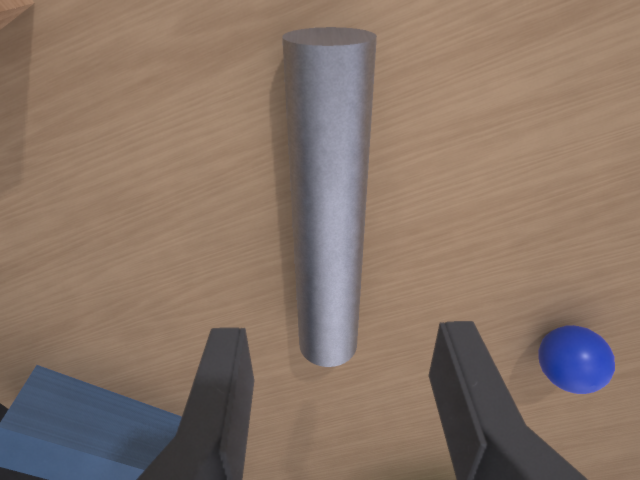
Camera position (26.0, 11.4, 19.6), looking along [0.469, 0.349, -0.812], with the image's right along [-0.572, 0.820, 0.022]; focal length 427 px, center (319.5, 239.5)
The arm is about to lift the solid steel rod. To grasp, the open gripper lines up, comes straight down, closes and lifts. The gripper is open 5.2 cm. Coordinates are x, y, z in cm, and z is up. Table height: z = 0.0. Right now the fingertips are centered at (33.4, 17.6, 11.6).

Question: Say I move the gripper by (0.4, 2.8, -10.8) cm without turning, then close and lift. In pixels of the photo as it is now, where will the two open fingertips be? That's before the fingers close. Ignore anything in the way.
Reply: (316, 211) and (417, 209)

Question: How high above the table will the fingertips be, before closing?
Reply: 0.9 cm

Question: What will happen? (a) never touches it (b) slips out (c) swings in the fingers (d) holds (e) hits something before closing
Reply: e

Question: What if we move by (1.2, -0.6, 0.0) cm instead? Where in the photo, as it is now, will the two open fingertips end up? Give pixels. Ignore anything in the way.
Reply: (212, 369) and (390, 364)

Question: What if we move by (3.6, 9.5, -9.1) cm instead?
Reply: (382, 322) and (473, 319)

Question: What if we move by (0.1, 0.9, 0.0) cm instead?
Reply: (273, 368) and (451, 363)

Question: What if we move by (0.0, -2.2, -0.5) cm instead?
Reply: (181, 310) and (370, 305)
